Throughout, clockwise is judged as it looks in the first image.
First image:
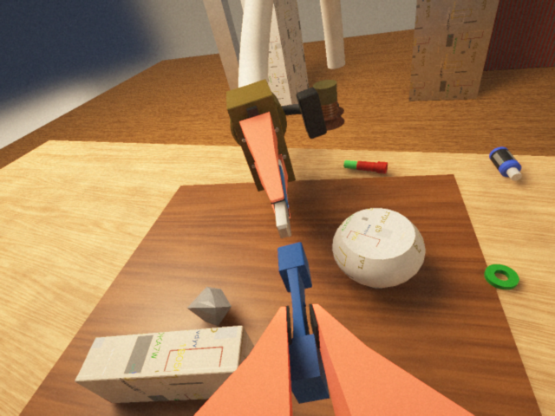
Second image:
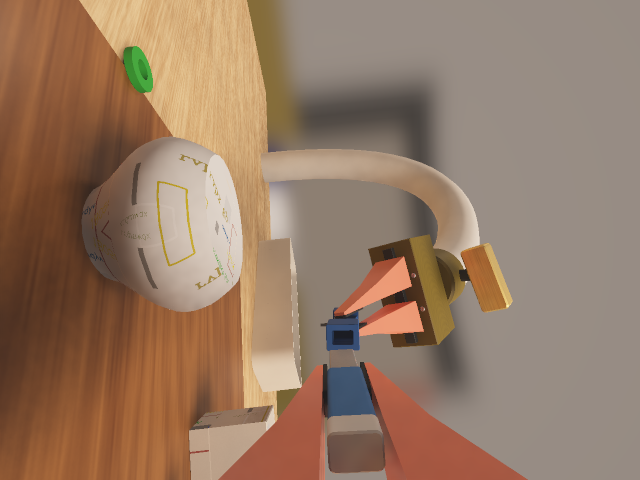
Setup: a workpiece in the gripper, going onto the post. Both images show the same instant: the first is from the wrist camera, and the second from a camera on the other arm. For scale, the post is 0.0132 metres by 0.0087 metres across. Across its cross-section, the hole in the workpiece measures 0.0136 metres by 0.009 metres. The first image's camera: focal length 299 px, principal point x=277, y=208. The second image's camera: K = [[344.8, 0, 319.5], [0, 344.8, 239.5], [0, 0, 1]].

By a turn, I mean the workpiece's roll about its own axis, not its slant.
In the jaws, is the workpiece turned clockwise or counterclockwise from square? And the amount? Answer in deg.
counterclockwise, 12°
